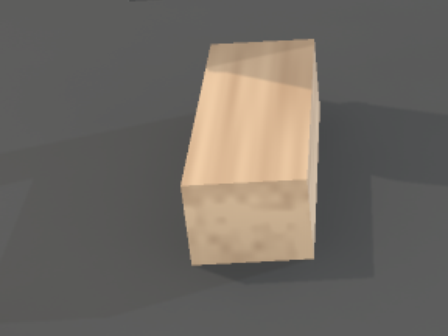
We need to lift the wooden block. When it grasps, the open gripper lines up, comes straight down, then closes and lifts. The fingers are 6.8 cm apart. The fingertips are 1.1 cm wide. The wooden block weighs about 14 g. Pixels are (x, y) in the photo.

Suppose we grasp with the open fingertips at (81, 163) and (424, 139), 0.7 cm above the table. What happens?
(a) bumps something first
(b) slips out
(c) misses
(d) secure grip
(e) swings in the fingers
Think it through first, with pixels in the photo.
Way in: clear.
The fingers overlap it by 1.0 cm from their tips.
Width at the pads: 2.2 cm
Once gripped, the pads press on it head-on.
Weight: about 14 g
Center of mass: (258, 142), 0.1 cm horizontally from the middle of where it's gripped
The pads can hold that.
Answer: d
